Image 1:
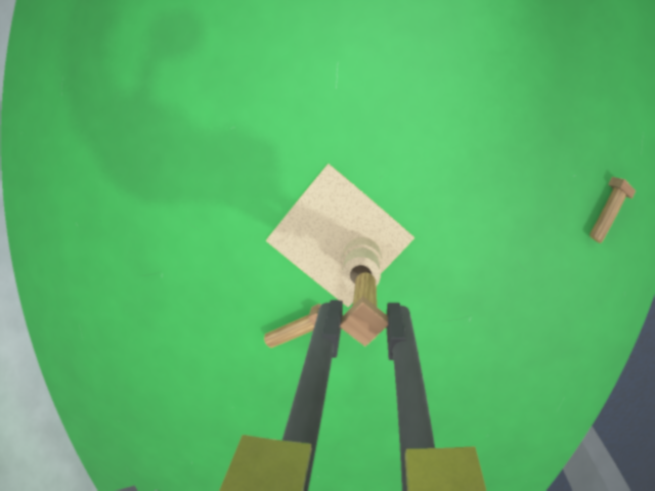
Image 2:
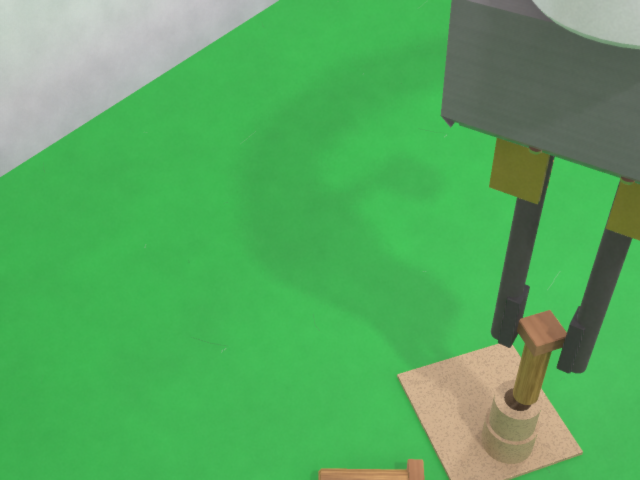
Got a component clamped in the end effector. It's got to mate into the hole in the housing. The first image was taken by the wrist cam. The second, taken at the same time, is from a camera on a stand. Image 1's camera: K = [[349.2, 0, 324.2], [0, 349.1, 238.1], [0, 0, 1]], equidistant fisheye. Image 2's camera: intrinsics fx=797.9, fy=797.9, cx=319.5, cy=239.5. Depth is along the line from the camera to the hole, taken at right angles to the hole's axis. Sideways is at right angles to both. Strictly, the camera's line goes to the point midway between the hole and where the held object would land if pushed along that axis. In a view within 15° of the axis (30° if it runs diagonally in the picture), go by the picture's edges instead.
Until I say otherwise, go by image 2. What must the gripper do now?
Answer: Shift the component 3.0 mm left and 1.8 mm away from the camera. Then slide it straight in.
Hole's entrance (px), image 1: (360, 275)
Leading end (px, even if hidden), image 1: (365, 281)
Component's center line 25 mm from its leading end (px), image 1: (365, 298)
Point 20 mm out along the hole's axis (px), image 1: (360, 287)
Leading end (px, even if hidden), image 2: (525, 395)
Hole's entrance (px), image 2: (518, 399)
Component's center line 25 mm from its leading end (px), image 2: (532, 367)
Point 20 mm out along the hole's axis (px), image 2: (524, 377)
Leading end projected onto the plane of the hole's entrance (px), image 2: (523, 403)
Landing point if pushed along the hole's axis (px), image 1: (365, 277)
